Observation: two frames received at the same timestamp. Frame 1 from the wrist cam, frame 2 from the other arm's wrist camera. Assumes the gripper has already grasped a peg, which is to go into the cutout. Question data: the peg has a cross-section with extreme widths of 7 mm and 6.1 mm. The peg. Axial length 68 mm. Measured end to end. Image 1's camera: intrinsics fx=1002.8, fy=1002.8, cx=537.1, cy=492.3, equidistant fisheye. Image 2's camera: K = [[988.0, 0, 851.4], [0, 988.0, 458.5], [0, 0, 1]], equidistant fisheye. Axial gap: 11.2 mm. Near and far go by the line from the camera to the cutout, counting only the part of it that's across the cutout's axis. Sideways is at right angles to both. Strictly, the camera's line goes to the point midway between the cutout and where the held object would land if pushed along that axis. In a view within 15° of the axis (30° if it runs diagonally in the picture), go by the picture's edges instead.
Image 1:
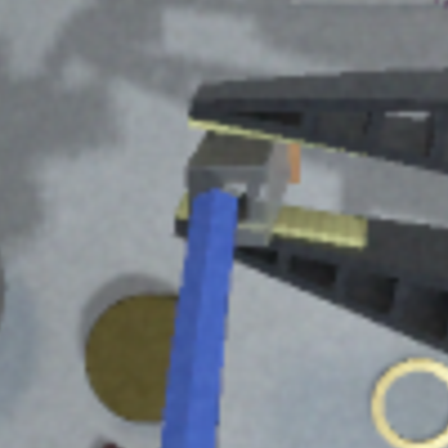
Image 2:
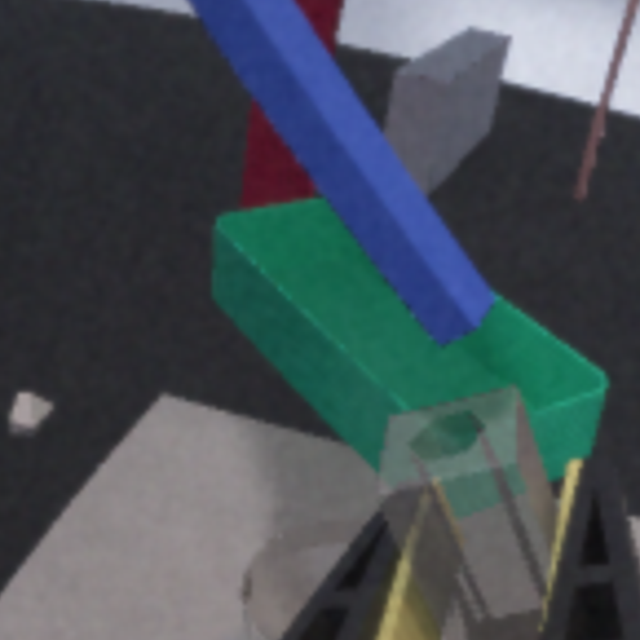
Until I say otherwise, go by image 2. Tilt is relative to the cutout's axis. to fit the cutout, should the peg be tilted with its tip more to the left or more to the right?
left
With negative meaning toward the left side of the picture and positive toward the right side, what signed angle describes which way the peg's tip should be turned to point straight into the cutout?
-17°
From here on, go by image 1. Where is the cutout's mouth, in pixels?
[226, 207]
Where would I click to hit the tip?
[216, 205]
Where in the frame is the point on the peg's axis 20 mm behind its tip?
[203, 307]
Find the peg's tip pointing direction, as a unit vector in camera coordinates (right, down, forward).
[-0.13, -0.83, 0.54]
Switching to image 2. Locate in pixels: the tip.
[463, 320]
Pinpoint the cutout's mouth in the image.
[447, 435]
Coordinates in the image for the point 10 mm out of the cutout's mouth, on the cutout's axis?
[413, 342]
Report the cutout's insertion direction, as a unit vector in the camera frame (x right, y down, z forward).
[0.07, 0.78, 0.62]
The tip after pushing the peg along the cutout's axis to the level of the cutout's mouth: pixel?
[499, 427]
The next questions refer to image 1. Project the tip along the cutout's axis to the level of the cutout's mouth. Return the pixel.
[230, 176]
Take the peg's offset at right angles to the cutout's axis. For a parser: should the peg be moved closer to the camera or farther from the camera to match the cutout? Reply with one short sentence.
It should be moved farther from the camera.
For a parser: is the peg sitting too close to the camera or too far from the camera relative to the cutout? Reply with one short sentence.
It is too close to the camera.
